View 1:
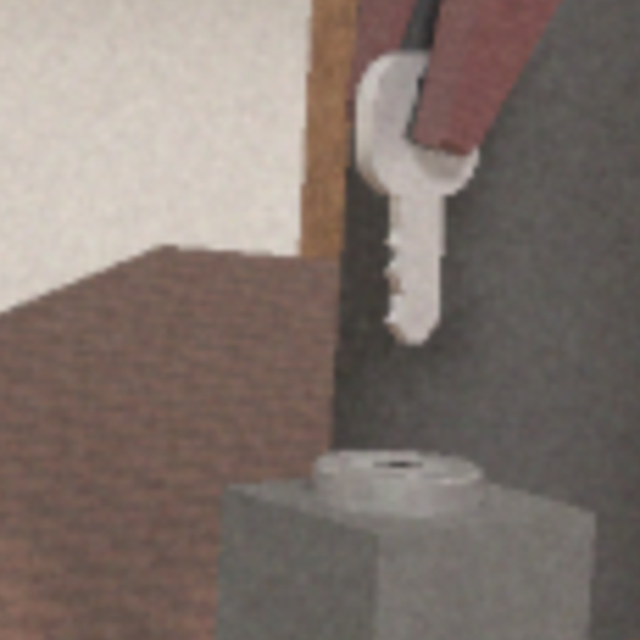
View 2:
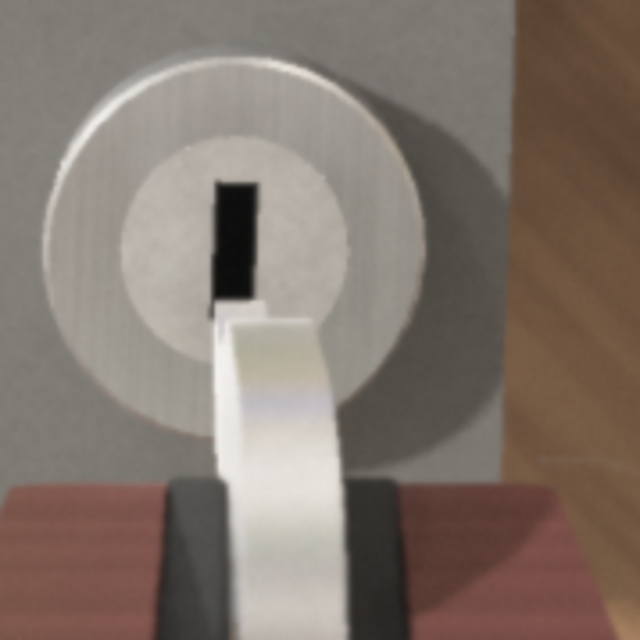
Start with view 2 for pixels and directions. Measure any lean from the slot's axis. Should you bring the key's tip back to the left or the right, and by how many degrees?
The right, 2°
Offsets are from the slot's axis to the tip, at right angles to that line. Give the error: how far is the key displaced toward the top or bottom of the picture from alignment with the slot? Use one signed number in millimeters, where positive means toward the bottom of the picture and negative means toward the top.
+1 mm
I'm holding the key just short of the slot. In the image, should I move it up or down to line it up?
up
